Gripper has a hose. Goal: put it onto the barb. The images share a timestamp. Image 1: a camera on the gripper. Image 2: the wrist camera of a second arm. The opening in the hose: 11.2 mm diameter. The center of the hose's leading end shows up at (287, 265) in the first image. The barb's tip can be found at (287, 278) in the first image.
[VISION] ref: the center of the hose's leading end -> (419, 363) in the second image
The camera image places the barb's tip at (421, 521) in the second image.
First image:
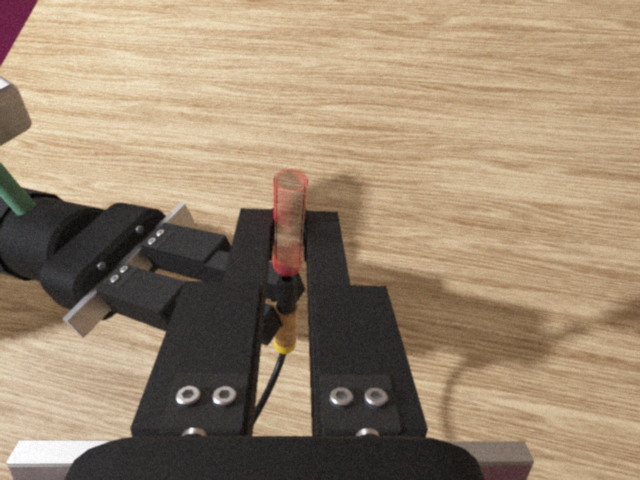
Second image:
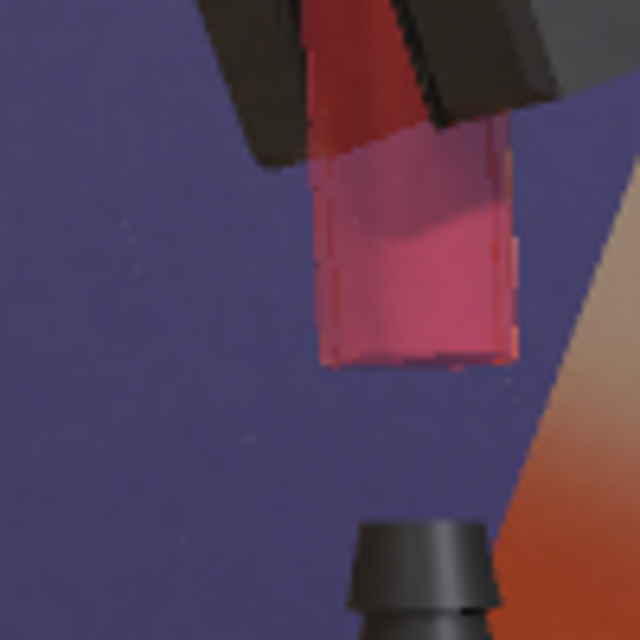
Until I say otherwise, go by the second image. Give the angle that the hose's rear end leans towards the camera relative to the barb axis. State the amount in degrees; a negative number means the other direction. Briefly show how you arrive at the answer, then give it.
If it were straight, the hose would be seen about 93° from end-on
It's seen about 93° from end-on
Its rear end leans 93 - 93 = 0°
Final answer: 0
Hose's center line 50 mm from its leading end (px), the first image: (290, 185)
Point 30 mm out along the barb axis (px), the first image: (288, 237)
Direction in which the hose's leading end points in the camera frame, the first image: [-0.08, 0.65, 0.75]
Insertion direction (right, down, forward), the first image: [-0.08, 0.64, 0.76]
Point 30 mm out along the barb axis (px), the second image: (409, 66)
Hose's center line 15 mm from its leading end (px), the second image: (409, 135)
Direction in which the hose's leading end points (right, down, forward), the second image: [0.03, 0.99, 0.13]
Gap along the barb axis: 10.5 mm
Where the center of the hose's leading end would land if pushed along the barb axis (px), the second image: (423, 521)
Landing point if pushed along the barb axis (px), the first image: (287, 278)
